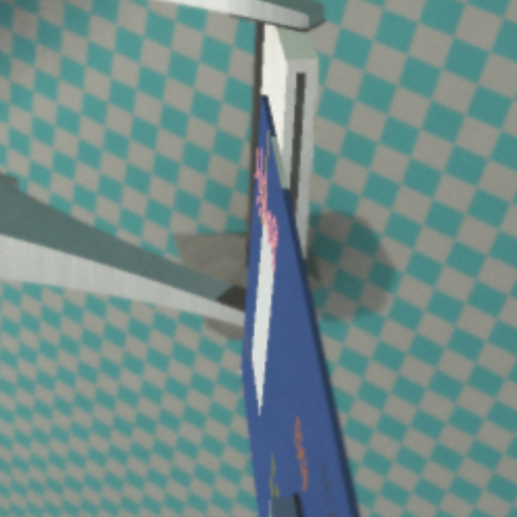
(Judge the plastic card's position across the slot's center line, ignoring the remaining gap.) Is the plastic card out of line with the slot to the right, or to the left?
left

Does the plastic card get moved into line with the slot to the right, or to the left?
right

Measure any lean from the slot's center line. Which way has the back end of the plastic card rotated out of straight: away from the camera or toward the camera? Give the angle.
Away from the camera, 6°

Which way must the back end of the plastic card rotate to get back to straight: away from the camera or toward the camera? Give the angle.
Toward the camera, 6°

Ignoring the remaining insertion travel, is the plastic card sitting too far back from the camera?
No.

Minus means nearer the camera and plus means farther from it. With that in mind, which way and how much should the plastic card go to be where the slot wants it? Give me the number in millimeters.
+3 mm
